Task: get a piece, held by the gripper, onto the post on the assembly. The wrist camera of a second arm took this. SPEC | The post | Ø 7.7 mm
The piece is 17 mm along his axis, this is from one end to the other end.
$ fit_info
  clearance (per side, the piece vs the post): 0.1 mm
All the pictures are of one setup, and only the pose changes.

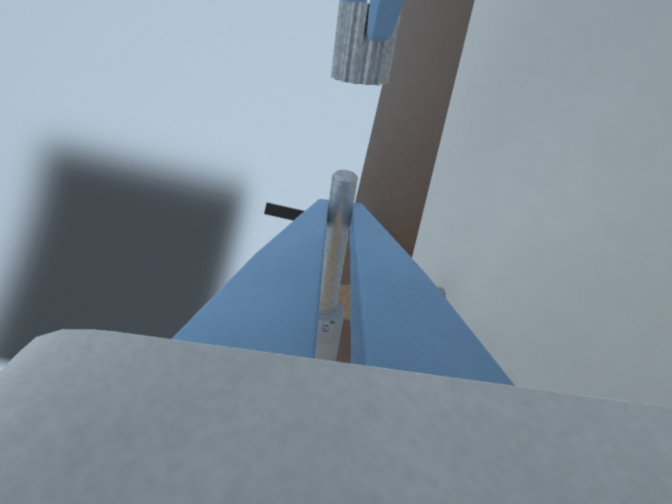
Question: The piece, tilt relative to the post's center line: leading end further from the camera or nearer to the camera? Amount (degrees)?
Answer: 0 degrees
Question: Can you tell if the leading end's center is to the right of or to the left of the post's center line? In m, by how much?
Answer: 0.0001 m left
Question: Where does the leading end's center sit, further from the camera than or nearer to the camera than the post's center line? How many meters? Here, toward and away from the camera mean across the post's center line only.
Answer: 0.0001 m further
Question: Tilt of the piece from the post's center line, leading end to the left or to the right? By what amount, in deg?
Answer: 0 degrees

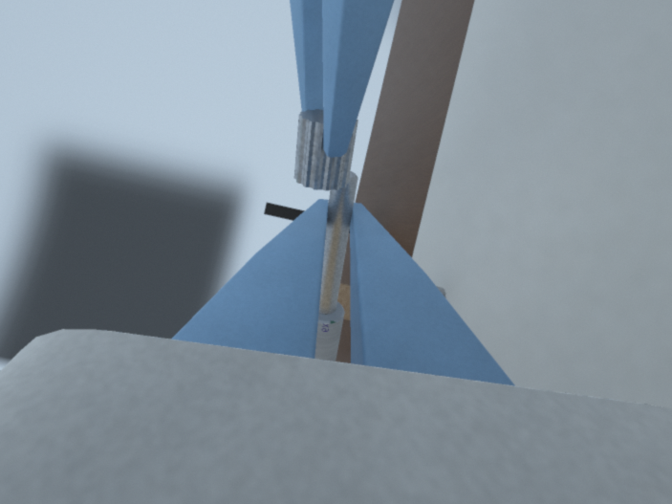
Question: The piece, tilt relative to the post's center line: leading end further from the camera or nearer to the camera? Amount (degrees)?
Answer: 0 degrees
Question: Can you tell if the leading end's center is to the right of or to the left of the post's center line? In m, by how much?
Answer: 0.0066 m left
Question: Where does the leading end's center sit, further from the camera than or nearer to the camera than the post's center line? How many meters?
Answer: 0.0095 m nearer
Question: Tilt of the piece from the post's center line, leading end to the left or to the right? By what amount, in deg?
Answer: 0 degrees

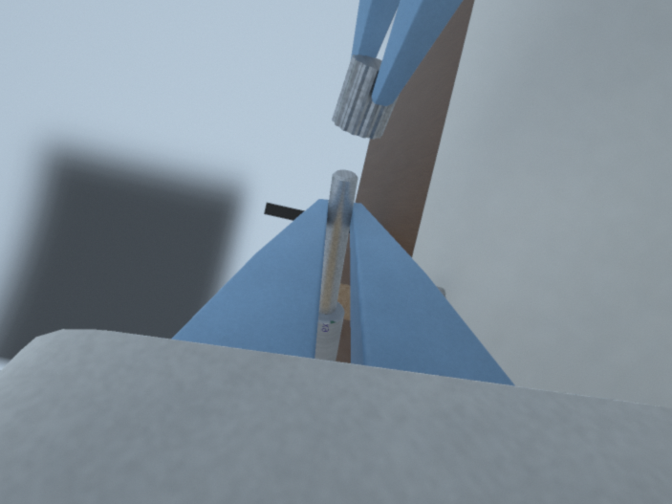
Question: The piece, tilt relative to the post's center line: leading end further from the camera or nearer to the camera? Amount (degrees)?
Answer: 4 degrees further
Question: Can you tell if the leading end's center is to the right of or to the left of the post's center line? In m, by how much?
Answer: 0.0012 m right
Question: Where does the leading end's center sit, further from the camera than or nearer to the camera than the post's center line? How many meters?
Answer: 0.0020 m further
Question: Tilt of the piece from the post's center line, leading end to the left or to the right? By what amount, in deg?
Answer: 11 degrees left

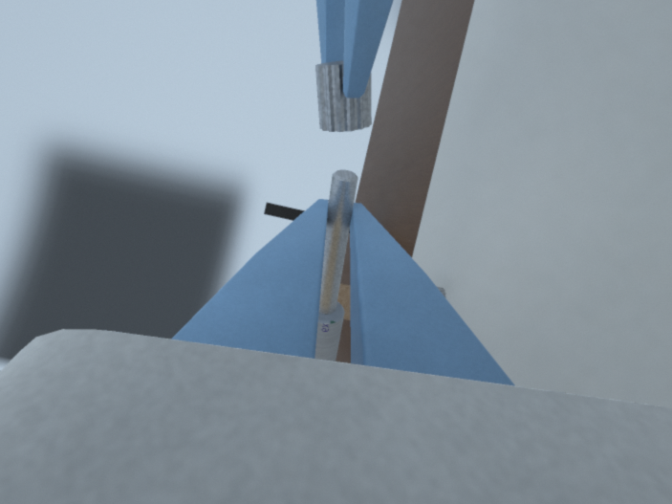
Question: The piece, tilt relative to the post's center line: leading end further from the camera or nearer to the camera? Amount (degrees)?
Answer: 3 degrees nearer
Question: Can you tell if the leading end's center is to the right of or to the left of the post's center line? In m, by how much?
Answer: 0.0020 m left
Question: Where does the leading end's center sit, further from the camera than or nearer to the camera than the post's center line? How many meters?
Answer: 0.0052 m further
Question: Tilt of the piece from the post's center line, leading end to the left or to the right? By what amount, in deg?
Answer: 11 degrees right

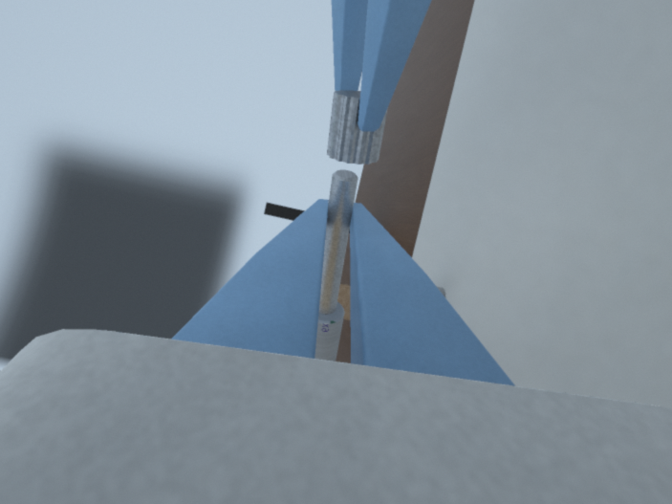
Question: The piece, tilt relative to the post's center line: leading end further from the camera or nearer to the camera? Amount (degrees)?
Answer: 3 degrees nearer
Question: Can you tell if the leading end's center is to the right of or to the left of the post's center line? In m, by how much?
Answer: 0.0012 m right
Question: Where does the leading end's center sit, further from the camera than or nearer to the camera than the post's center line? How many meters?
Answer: 0.0003 m further
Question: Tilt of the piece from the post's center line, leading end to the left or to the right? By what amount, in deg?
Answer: 1 degree right

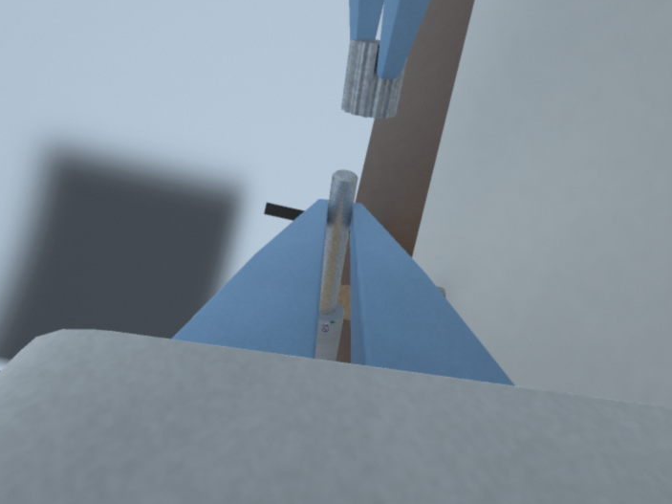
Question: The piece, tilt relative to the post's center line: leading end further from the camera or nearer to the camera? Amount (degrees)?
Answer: 0 degrees
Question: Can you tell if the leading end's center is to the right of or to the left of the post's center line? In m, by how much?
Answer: 0.0036 m right
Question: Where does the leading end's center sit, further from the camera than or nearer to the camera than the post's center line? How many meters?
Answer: 0.0017 m further
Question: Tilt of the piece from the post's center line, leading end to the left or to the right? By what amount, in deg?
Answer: 0 degrees

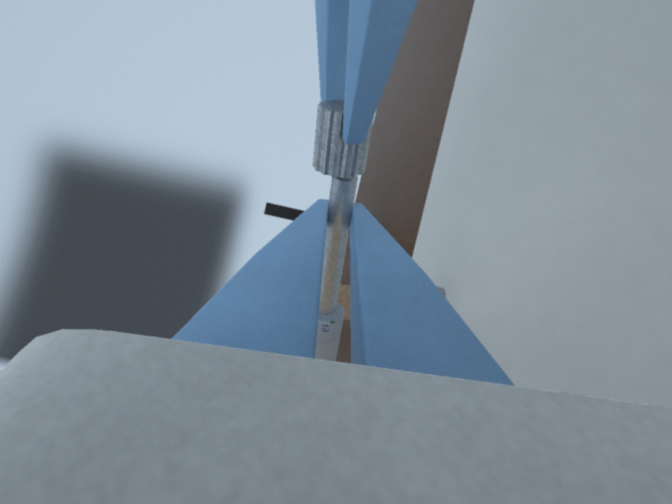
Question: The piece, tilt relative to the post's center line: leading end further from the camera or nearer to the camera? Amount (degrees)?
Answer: 1 degree further
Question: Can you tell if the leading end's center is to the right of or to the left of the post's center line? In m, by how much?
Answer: 0.0022 m left
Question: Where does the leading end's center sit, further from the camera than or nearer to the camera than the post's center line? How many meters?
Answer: 0.0034 m nearer
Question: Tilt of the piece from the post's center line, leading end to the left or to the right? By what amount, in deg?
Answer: 1 degree right

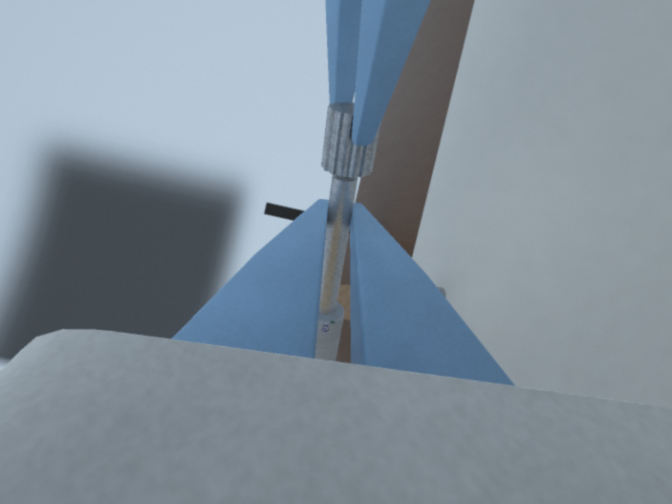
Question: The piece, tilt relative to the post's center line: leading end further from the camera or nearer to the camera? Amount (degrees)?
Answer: 0 degrees
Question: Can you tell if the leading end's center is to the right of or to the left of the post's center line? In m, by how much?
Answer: 0.0000 m
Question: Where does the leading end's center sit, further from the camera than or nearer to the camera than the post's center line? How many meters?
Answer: 0.0000 m
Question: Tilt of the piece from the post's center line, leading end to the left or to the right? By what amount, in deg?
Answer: 0 degrees
